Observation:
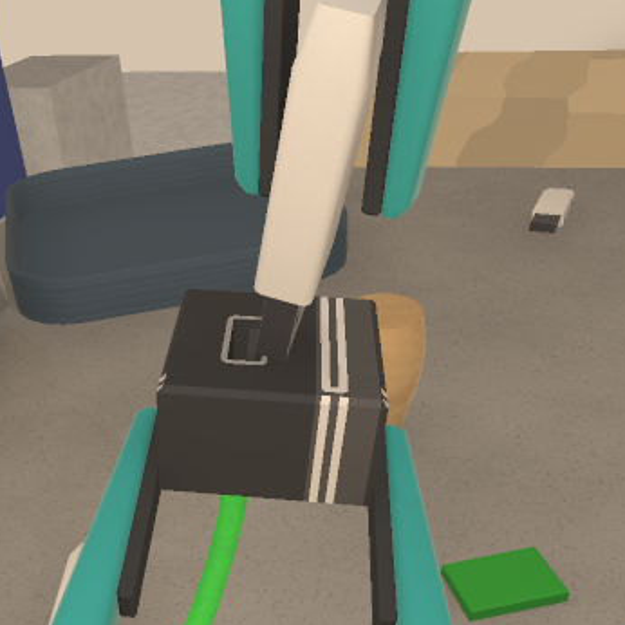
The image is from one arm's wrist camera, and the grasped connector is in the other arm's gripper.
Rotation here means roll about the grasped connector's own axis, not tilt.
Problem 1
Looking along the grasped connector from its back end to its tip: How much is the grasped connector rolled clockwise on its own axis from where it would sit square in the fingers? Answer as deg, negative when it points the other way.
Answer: -7
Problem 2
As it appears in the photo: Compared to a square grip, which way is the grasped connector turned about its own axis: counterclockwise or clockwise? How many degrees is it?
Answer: counterclockwise, 7°
